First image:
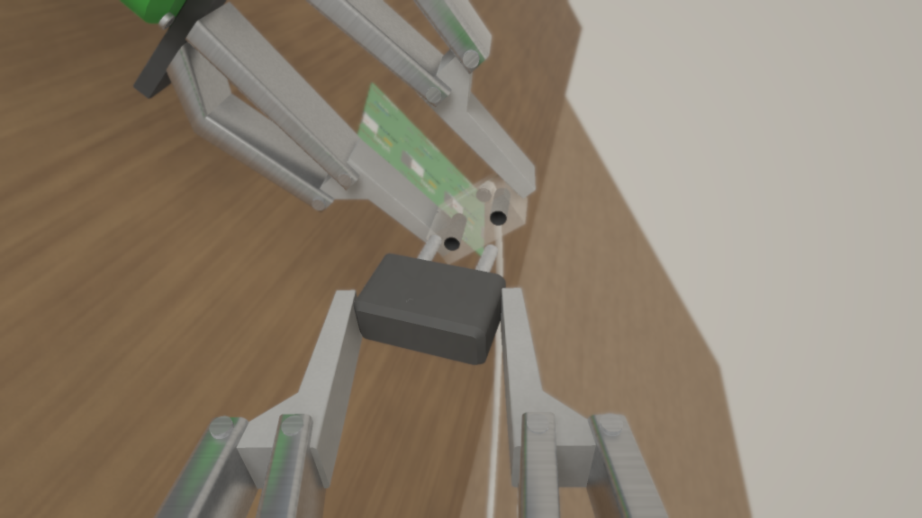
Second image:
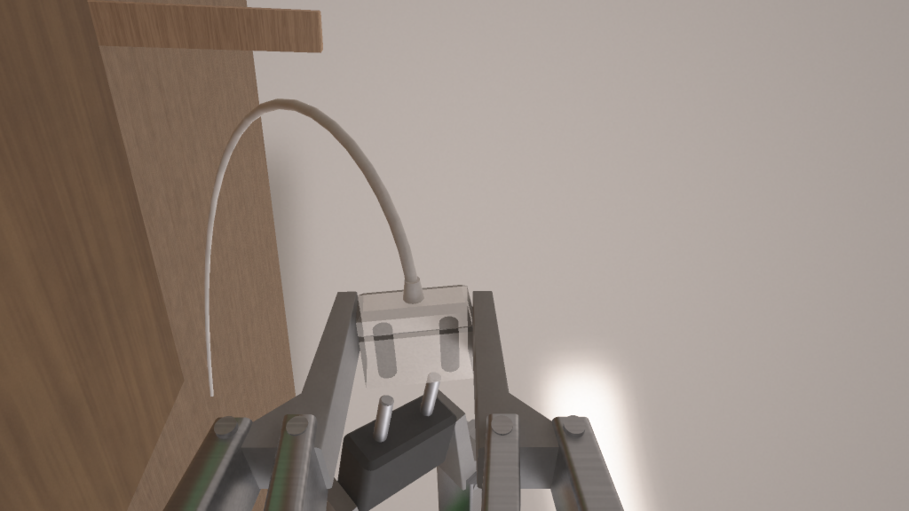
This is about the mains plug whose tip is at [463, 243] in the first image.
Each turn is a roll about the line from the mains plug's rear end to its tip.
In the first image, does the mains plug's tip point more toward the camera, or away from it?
Away
